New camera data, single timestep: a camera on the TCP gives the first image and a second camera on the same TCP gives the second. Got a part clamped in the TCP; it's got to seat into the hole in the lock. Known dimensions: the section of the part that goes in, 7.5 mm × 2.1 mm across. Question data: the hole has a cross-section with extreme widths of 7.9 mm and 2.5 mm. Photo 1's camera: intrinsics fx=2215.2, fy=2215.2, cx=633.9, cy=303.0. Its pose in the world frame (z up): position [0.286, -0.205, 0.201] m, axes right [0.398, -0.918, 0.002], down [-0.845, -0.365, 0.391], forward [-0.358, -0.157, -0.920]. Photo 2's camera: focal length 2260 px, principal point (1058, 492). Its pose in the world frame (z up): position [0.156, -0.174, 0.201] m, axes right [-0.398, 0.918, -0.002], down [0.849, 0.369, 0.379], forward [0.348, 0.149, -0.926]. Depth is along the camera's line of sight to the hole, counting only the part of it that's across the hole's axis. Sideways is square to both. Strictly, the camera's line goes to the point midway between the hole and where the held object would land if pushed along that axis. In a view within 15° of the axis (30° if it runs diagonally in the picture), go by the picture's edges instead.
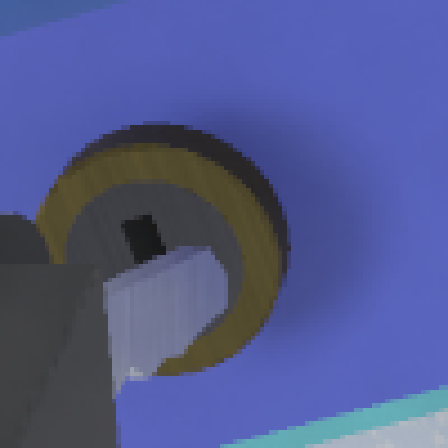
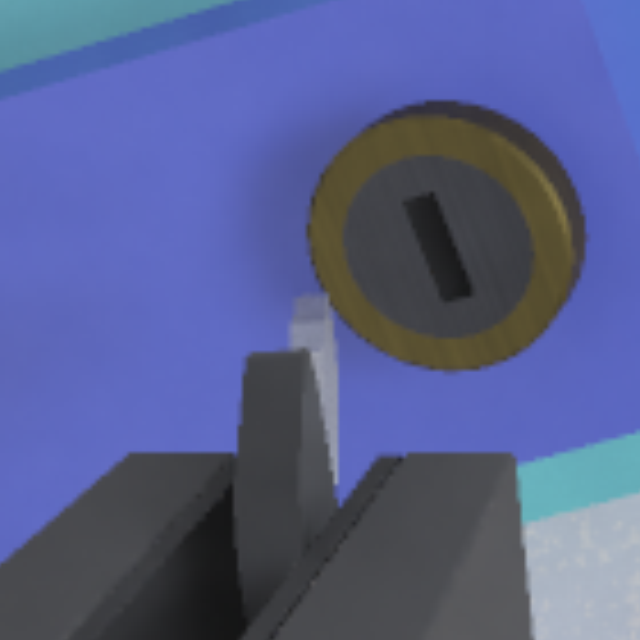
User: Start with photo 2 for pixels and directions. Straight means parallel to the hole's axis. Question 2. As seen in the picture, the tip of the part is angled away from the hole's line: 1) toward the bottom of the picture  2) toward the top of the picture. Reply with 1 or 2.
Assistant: 2
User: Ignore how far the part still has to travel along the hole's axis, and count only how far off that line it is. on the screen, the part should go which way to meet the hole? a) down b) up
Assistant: b
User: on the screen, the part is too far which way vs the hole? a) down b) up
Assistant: a
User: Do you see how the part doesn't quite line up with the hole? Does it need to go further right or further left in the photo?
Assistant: It needs to go further right.
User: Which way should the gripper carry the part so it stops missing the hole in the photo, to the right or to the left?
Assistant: It should carry it to the right.
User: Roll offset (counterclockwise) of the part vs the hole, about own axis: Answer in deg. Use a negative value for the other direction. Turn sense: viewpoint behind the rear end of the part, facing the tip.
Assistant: -16
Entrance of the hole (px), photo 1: (154, 264)
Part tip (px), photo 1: (215, 290)
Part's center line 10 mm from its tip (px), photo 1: (150, 324)
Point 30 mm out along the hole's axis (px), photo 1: (60, 443)
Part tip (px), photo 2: (314, 309)
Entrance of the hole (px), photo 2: (438, 248)
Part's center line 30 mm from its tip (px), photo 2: (307, 540)
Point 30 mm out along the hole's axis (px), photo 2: (308, 390)
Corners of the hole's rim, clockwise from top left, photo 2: (401, 200), (434, 191), (475, 294), (443, 303)
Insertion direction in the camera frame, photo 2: [0.00, -0.38, 0.93]
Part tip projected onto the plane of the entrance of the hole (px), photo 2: (353, 271)
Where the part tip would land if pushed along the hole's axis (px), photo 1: (236, 243)
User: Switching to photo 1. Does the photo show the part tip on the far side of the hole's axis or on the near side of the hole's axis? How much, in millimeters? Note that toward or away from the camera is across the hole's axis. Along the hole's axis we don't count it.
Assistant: Near side, 4.4 mm
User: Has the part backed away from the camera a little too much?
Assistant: No
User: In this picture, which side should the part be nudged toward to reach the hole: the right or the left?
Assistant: It should be nudged toward the left.
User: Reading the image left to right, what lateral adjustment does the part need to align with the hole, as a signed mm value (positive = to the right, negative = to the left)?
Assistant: -4.7 mm
